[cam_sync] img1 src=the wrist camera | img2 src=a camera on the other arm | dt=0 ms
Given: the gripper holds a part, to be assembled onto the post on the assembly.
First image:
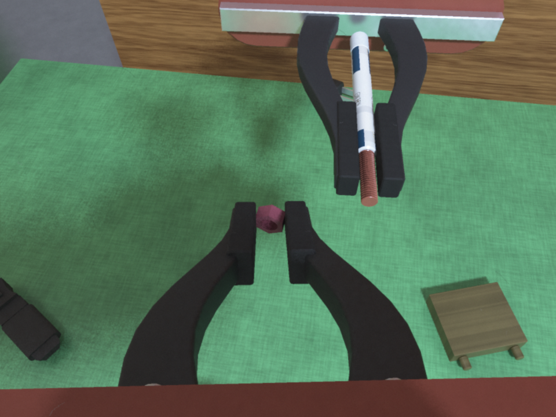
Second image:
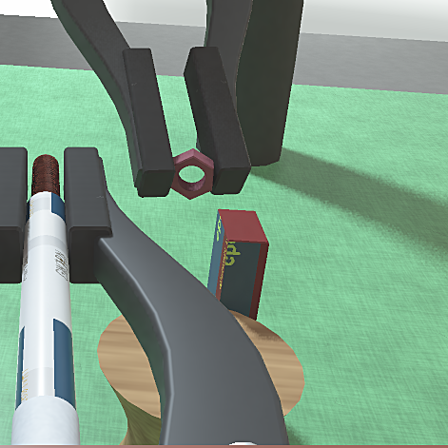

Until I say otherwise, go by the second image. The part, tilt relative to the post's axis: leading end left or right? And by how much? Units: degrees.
left, 10°

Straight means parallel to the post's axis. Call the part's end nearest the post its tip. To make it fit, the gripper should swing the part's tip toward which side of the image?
Right

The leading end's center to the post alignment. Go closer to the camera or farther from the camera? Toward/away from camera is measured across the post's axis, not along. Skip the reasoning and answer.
closer
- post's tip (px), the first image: x=369, y=202
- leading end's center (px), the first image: x=272, y=213
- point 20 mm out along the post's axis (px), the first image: x=372, y=252
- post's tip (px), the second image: x=45, y=165
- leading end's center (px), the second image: x=191, y=178
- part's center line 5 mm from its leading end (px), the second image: x=191, y=170
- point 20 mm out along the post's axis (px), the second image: x=45, y=135
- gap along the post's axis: 3.6 mm
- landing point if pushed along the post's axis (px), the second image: x=194, y=184
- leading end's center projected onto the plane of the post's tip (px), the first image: x=273, y=204

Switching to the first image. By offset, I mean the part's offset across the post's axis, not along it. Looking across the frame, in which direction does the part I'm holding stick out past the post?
To the left.

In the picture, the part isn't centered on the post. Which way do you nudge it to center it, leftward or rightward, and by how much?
Rightward, 33.7 mm
